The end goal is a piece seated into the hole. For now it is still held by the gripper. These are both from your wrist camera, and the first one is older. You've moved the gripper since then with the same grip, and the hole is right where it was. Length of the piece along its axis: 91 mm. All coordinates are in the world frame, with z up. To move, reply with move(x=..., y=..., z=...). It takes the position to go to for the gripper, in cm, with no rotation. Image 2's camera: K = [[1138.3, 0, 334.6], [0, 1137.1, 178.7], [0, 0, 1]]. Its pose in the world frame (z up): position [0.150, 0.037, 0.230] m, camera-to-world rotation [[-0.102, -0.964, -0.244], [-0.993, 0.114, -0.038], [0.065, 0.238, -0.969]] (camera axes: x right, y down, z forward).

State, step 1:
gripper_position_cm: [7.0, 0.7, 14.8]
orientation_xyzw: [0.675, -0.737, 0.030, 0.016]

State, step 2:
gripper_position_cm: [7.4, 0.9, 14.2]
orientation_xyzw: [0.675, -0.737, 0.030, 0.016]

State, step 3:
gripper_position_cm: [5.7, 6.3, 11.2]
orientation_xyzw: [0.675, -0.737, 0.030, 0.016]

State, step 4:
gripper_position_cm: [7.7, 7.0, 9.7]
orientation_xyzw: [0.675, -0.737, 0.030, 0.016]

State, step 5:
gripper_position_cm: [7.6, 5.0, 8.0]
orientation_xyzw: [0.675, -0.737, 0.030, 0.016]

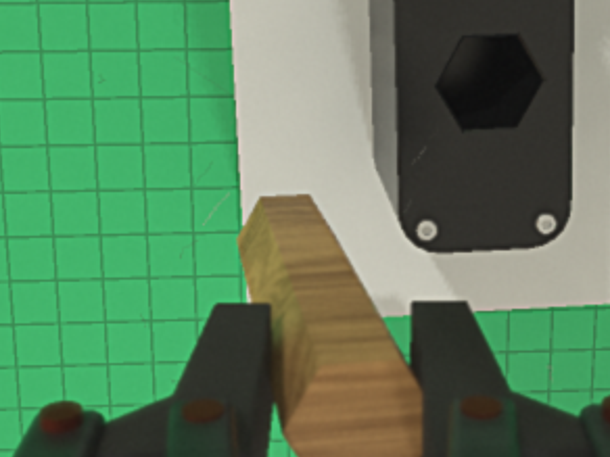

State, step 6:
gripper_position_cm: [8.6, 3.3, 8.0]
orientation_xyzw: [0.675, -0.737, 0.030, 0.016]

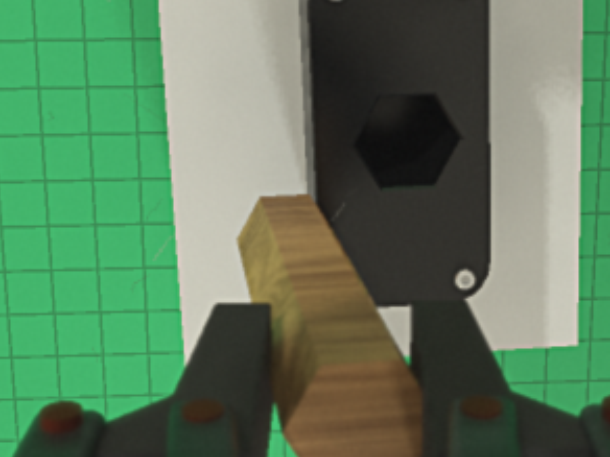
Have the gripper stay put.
move(x=8.6, y=3.3, z=8.0)
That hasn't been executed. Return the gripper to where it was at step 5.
move(x=7.6, y=5.0, z=8.0)
